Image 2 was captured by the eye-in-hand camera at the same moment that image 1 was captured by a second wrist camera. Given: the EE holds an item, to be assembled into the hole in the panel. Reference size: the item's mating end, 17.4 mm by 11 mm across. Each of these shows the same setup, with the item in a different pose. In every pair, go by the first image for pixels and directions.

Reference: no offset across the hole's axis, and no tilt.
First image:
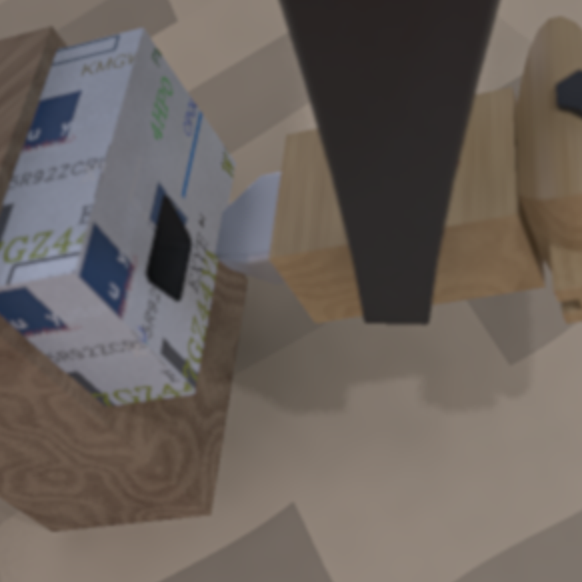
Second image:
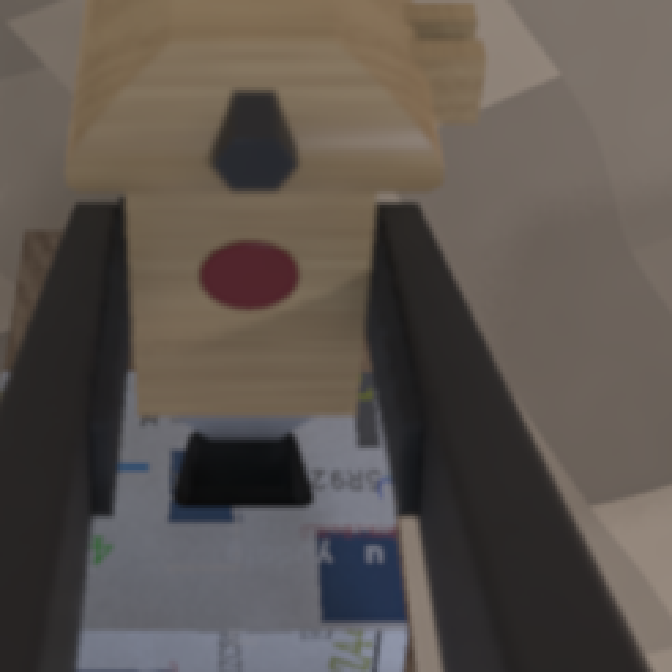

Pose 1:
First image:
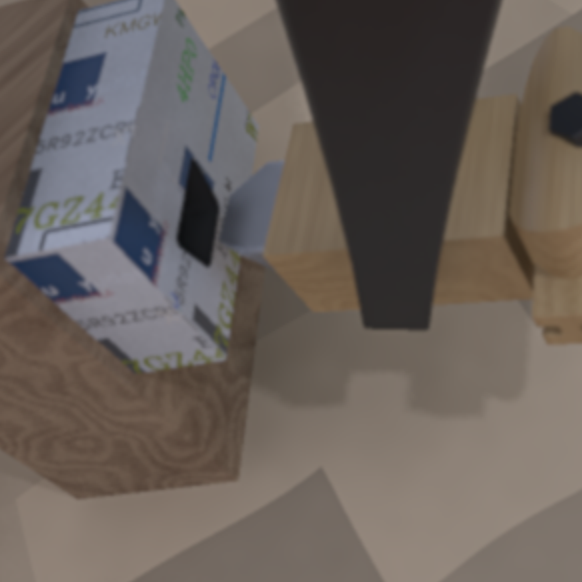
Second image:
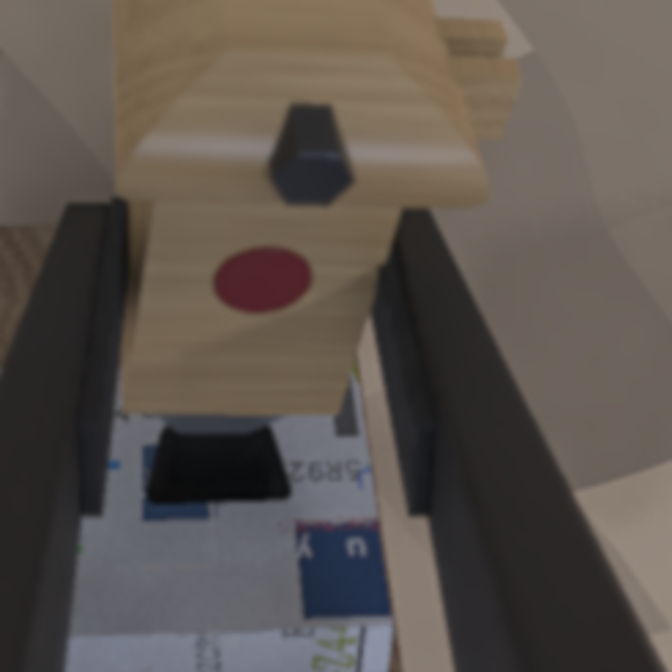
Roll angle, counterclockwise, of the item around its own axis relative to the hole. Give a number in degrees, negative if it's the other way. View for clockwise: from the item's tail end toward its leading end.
2
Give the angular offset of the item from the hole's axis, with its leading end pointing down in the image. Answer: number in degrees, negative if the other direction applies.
-4
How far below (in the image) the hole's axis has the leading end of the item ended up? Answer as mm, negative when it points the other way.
2
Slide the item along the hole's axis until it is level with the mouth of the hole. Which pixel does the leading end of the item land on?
(212, 229)

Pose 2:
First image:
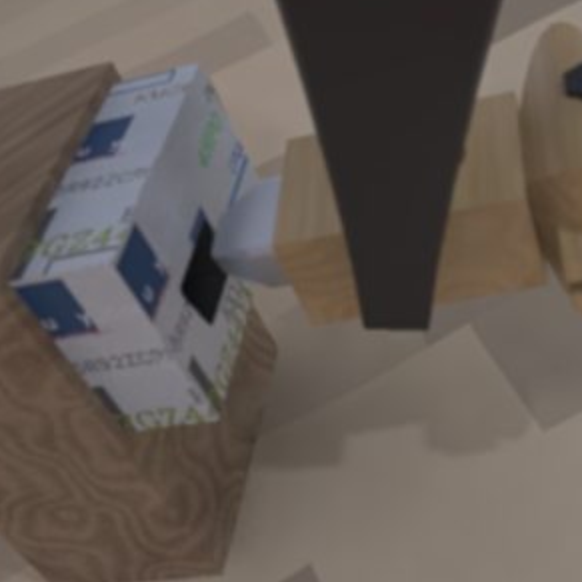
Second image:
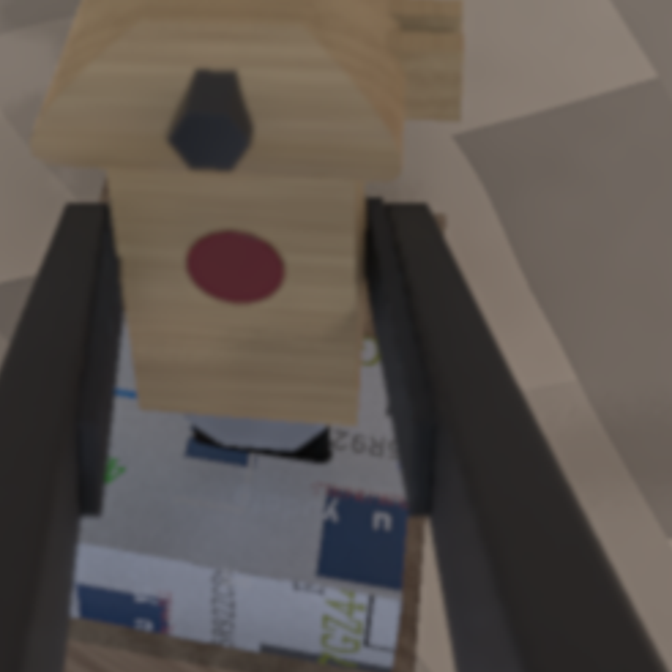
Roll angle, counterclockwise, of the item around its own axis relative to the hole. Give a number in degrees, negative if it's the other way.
3
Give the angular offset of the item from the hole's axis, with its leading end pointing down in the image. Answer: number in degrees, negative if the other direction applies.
1
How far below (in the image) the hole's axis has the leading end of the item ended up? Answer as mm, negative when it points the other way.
-4
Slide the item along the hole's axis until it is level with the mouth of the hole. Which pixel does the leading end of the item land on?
(192, 252)

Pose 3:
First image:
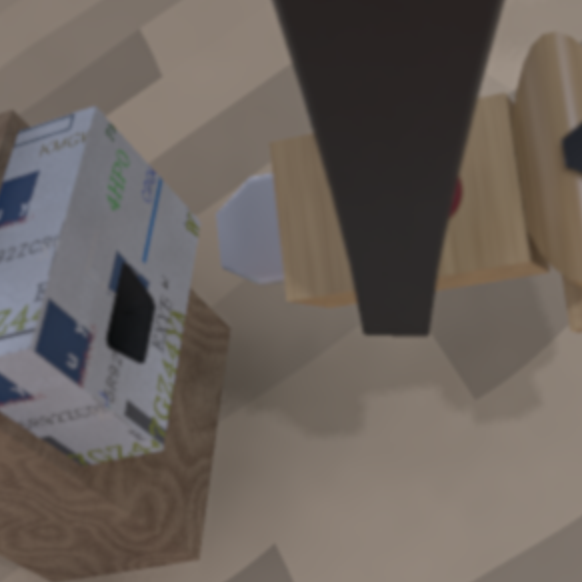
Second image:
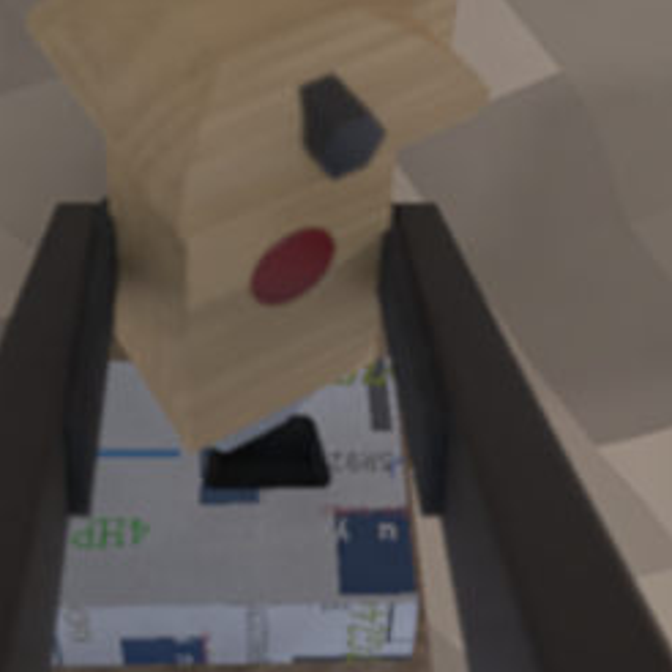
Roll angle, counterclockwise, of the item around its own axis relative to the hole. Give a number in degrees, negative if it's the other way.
30
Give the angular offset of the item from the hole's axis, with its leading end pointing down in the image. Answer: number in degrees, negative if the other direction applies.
-4
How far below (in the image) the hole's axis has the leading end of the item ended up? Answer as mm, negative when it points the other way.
-8
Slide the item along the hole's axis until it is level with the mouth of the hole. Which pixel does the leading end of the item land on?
(104, 274)

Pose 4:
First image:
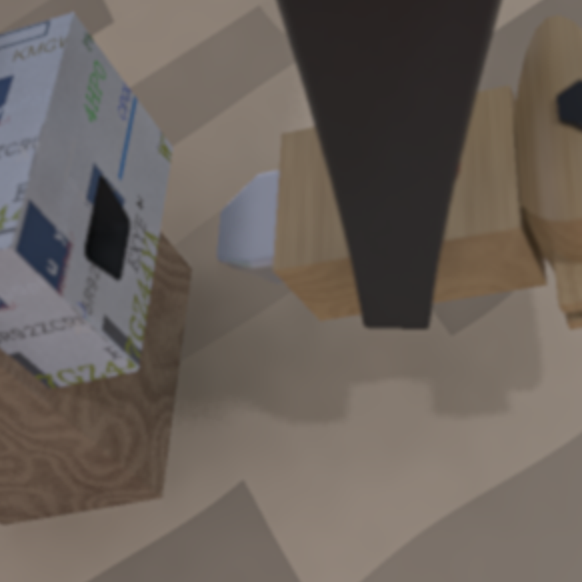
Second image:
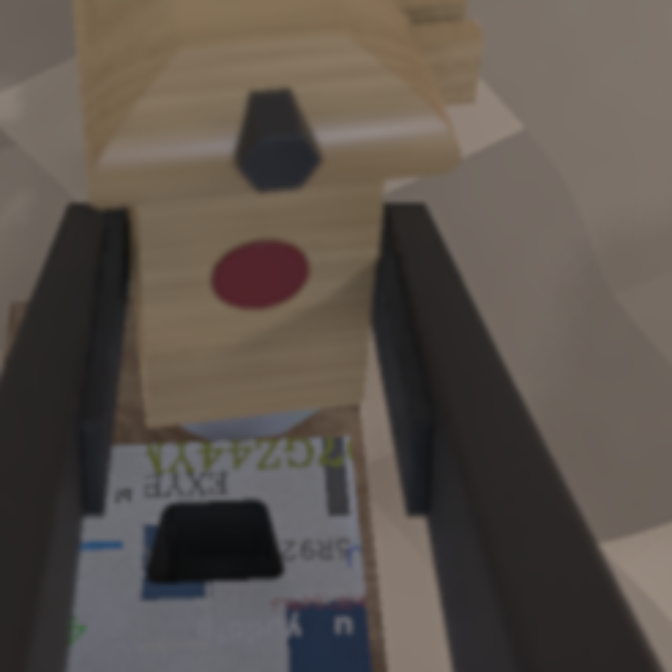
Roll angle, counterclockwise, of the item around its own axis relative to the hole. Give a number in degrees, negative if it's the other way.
7
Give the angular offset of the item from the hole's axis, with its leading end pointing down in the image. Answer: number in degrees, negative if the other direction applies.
-2
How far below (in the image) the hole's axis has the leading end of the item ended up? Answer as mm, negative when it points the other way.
6
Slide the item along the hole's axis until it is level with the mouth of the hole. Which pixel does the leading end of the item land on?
(116, 267)
